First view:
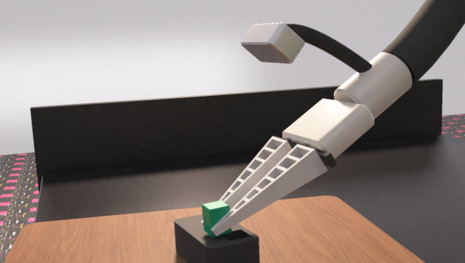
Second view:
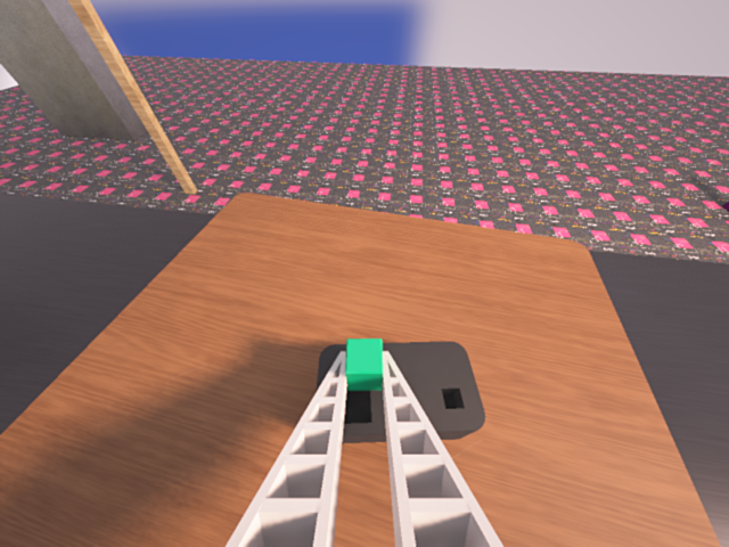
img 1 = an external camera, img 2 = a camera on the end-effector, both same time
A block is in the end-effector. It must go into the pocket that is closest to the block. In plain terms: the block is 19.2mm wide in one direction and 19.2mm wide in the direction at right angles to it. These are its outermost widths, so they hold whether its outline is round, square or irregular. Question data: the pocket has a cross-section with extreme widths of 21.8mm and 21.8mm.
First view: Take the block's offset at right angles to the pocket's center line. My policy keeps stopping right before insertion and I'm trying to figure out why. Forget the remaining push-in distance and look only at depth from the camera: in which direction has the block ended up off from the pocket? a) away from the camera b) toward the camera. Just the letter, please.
a

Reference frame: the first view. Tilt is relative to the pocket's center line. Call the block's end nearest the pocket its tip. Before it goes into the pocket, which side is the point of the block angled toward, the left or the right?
It's angled toward the right.

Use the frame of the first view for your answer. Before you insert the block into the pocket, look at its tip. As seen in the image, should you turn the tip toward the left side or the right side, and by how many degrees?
The left side, 2 degrees

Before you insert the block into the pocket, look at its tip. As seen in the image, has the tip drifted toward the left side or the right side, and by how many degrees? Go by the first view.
The right side, 2 degrees

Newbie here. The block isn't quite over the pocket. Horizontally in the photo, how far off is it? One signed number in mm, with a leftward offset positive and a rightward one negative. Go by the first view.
+16.1 mm

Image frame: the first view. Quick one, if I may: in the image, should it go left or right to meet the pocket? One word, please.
right

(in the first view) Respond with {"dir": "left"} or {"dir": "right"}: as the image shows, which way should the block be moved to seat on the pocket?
{"dir": "right"}
